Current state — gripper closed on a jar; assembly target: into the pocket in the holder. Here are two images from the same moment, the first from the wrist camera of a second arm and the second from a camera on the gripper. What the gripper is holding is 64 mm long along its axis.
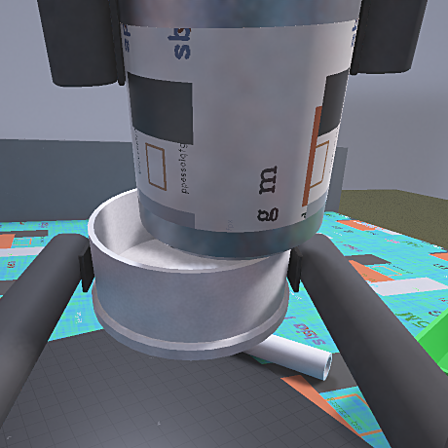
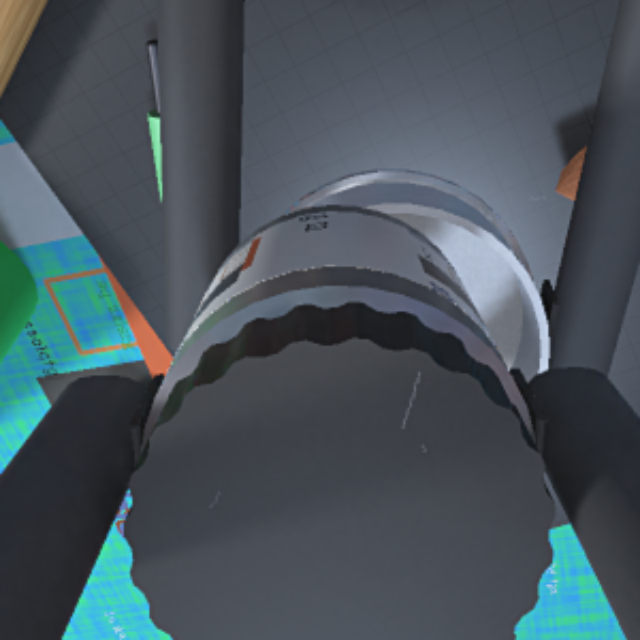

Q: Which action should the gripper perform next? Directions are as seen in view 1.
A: Swing the jar's back end 2.1° away from the camera, pivoting on its leading end. Move the jar 10 mm left and 3 mm away from the camera. Then slide it straight in.
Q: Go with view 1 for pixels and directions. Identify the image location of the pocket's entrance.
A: (190, 217)
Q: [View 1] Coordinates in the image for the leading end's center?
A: (229, 216)
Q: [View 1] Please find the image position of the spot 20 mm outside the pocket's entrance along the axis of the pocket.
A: (190, 139)
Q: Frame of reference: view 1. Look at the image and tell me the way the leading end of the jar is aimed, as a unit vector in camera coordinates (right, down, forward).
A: [0.02, 0.83, 0.56]
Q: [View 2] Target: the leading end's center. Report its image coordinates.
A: (337, 339)
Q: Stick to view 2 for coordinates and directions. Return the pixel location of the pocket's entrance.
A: (393, 361)
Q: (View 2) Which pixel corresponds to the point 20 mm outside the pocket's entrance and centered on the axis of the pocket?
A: (397, 410)
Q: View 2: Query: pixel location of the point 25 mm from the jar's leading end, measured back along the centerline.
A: (338, 395)
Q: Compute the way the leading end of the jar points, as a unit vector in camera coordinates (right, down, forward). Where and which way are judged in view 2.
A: [-0.02, -0.40, 0.92]
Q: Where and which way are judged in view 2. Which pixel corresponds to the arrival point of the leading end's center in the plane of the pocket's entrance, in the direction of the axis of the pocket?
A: (337, 334)
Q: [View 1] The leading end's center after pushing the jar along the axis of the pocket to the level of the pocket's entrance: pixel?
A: (229, 224)
